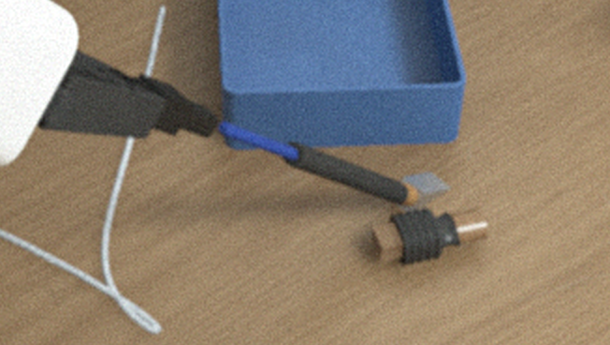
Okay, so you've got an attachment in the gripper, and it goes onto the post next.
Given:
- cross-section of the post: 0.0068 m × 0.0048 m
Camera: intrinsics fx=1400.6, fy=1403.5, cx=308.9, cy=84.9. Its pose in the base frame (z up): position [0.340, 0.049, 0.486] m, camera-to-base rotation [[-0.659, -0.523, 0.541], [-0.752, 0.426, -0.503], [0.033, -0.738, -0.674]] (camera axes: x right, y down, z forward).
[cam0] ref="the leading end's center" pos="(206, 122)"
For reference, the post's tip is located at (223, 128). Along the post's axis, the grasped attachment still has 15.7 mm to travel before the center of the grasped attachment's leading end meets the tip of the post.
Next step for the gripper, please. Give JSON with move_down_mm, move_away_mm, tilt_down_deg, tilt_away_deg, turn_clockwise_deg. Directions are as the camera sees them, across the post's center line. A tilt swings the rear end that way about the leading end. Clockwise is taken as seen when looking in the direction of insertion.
{"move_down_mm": 0.1, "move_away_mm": 2.9, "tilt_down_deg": 0, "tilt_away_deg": 0, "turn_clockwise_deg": 0}
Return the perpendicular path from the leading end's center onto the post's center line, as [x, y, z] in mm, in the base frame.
[2.7, 0.6, -0.6]
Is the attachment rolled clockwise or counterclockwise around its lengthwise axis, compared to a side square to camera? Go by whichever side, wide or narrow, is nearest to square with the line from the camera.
Clockwise
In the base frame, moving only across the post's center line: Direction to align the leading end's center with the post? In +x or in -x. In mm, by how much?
+x, 2.7 mm
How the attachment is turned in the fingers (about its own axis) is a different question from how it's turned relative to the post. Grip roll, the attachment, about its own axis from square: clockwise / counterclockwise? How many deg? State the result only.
Clockwise, 6 degrees
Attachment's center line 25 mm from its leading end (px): (167, 108)
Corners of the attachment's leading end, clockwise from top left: (203, 104), (221, 120), (208, 139), (190, 124)
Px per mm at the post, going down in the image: 2.5
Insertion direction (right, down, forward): [0.50, 0.23, 0.83]
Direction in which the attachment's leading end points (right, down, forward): [0.50, 0.22, 0.83]
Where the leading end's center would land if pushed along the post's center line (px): (228, 130)
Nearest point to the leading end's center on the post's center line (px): (200, 120)
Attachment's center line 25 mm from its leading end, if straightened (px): (167, 108)
